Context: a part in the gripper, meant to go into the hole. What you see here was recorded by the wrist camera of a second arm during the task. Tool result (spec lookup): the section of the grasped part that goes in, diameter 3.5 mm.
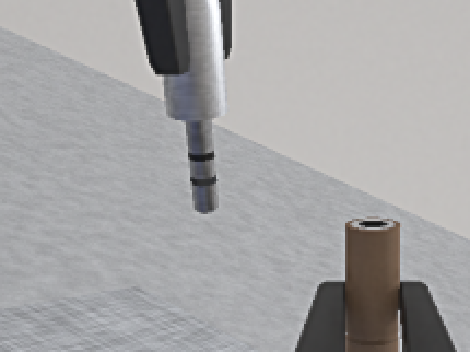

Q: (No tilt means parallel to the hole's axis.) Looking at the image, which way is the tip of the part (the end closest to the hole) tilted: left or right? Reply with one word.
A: right
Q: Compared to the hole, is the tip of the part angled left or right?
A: Right.
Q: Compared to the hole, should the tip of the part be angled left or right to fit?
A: Left.
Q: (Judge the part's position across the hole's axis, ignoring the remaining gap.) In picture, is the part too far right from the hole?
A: No
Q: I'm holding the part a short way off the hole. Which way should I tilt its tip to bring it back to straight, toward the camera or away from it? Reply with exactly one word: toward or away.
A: toward
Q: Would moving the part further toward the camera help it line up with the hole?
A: Yes
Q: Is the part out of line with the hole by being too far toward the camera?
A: No
